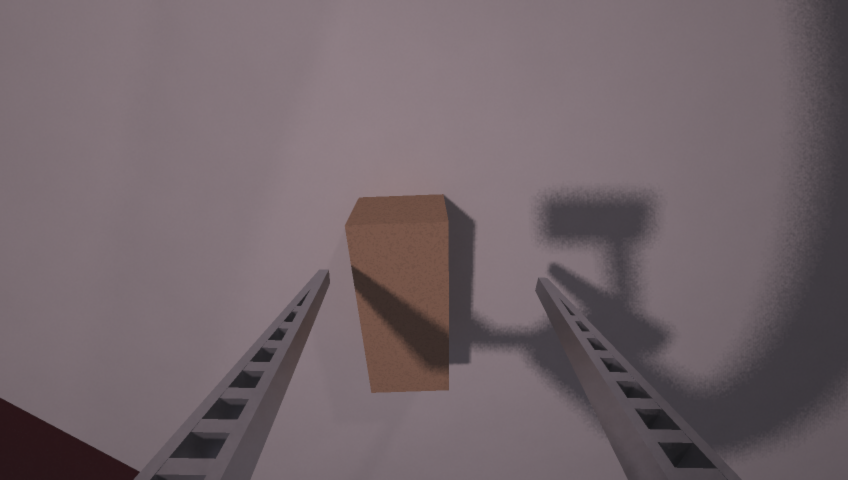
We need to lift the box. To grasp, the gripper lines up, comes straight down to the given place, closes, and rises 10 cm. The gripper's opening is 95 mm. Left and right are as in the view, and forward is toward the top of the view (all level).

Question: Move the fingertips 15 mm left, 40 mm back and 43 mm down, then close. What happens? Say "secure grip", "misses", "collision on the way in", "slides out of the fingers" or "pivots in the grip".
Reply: secure grip

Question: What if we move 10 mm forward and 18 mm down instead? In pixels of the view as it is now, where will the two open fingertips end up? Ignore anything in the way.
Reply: (336, 237) and (528, 245)

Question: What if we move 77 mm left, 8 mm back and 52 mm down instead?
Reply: (225, 241) and (382, 247)

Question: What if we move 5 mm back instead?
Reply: (330, 285) and (535, 292)

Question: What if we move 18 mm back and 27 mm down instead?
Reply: (346, 276) and (516, 282)
